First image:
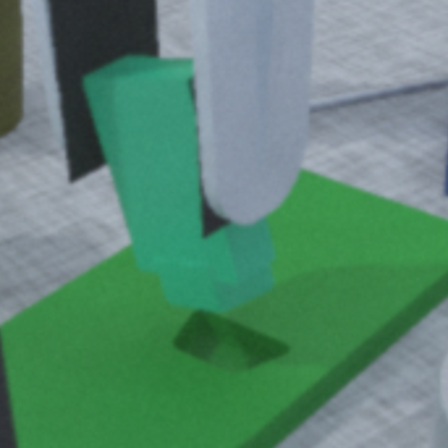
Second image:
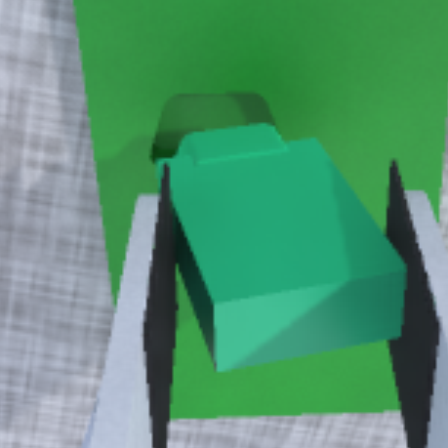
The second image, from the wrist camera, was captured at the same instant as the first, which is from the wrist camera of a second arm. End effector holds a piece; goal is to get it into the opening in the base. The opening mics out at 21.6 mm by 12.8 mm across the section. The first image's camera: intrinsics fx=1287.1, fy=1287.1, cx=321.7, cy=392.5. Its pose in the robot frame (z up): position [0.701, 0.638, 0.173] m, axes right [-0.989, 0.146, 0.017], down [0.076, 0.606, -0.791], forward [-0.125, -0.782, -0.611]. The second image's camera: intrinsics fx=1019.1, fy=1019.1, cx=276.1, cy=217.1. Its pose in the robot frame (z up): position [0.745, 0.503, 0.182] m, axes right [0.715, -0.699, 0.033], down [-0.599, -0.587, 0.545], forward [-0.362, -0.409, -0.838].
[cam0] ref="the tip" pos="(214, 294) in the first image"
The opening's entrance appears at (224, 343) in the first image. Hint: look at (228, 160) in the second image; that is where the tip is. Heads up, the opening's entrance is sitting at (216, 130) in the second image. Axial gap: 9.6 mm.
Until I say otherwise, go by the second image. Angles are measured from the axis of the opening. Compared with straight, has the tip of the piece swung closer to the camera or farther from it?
farther
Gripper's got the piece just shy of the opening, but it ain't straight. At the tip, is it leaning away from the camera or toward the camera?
Away
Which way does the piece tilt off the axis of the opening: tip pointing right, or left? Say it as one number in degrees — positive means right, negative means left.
-15
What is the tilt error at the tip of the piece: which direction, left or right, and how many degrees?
Left, 15°
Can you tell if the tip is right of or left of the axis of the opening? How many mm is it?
Right, 2 mm
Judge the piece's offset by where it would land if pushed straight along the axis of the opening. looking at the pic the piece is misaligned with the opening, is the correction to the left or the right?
to the left
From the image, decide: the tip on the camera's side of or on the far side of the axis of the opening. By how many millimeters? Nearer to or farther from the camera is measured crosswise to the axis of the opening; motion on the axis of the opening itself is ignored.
0 mm
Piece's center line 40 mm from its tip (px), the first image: (154, 68)
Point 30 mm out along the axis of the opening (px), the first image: (219, 192)
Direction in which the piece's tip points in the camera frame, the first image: [0.20, 0.85, 0.49]
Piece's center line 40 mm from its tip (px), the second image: (312, 320)
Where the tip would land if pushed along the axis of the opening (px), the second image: (228, 129)
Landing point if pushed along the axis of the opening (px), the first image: (216, 339)
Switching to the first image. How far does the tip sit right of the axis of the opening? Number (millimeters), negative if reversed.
-1
